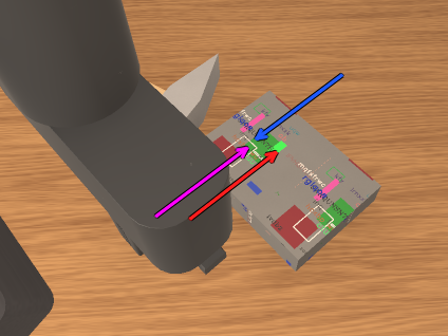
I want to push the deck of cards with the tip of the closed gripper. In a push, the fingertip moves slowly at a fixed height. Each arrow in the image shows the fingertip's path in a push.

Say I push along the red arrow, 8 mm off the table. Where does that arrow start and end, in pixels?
From [190, 218] to [275, 152]

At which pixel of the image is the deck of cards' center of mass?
[281, 174]

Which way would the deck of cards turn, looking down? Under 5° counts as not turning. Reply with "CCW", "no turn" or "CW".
CW
